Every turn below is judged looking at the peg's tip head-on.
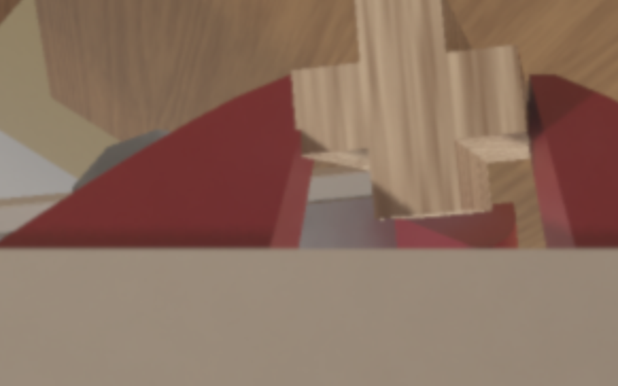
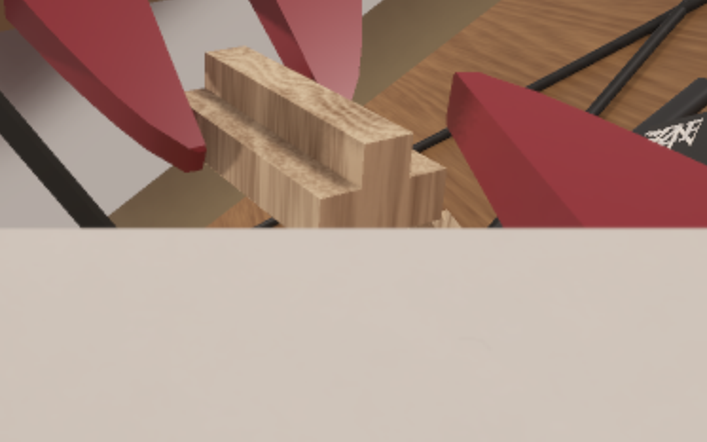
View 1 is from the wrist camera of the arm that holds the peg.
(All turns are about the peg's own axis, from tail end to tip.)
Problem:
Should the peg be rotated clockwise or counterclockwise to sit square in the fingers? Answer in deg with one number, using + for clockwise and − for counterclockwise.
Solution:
-5
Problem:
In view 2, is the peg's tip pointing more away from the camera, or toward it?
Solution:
Toward
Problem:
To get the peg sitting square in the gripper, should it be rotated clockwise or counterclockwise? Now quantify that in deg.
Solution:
Counterclockwise, 5°
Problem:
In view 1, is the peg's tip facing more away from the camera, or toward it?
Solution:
Away
